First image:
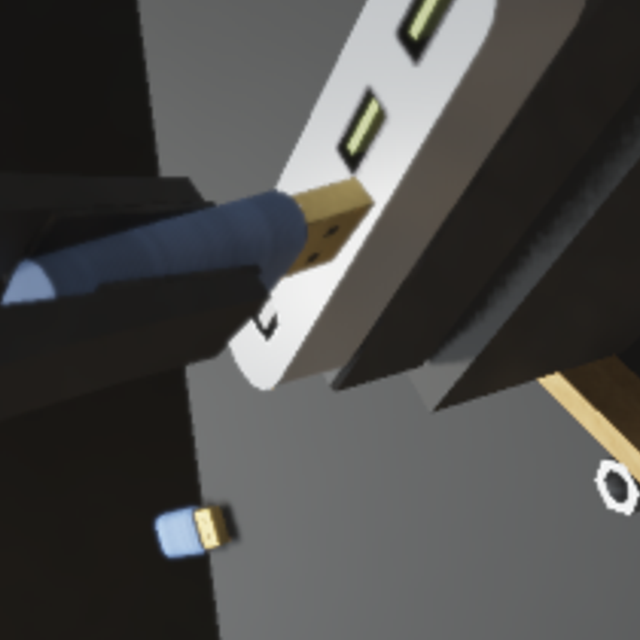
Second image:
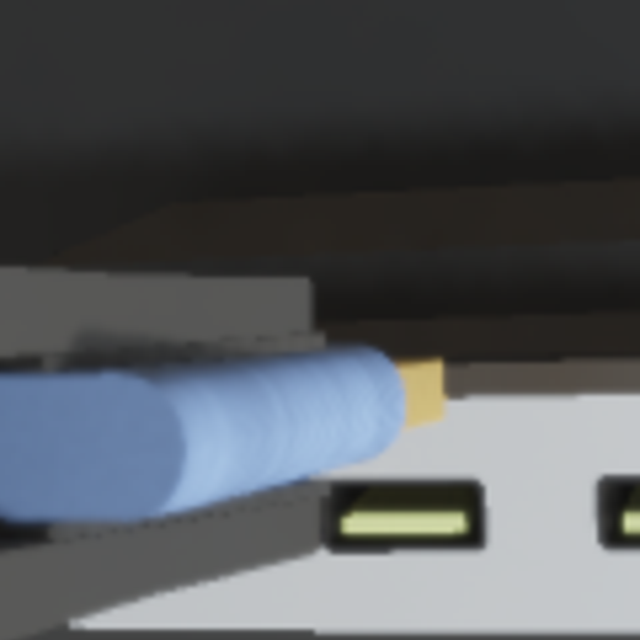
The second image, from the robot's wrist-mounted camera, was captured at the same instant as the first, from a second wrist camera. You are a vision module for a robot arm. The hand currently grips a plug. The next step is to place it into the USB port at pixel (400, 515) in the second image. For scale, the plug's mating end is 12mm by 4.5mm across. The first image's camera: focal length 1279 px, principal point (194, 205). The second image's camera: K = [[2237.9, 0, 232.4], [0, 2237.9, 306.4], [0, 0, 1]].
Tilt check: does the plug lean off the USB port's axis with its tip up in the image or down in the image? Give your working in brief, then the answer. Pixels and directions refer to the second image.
Tip at (367, 390)
30 mm back along its center line: (188, 423)
If it were straight, that would be at (255, 496)
The difference has a component of 65.0 px up in the image
At about 15.97 px/mm, that's 65.0 / 15.97 = 4.1 mm
Its back end leans asin(4.1 / 30) = 8° that way, so its tip points down in the image
Final answer: Down

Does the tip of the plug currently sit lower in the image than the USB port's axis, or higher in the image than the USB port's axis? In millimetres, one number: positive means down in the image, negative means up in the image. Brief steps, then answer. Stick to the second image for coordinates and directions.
Tip at (367, 390), USB port at (400, 515)
Gap along the axis ≈ 8.8 mm
Pushed straight in, it lands at (393, 365)
Its miss has a component of 149.4 px up in the image
Scale that way ≈ 12.57 px/mm
Offset = 149.4 / 12.57 = 11.9 mm
Final answer: -11.9

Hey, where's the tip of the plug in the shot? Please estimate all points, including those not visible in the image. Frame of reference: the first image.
(345, 219)

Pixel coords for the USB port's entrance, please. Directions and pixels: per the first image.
(361, 133)

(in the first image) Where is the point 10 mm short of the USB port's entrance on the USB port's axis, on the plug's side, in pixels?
(295, 145)

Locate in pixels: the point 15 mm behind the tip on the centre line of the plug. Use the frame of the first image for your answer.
(253, 248)

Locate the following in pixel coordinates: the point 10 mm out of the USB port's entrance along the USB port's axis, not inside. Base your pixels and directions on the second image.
(372, 551)

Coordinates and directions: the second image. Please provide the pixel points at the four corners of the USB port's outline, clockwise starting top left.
(320, 485), (478, 483), (482, 546), (325, 546)

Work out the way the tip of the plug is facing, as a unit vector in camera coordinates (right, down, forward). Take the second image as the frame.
[0.42, -0.03, 0.91]

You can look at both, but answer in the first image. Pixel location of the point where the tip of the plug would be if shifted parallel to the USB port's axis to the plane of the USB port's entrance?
(404, 206)
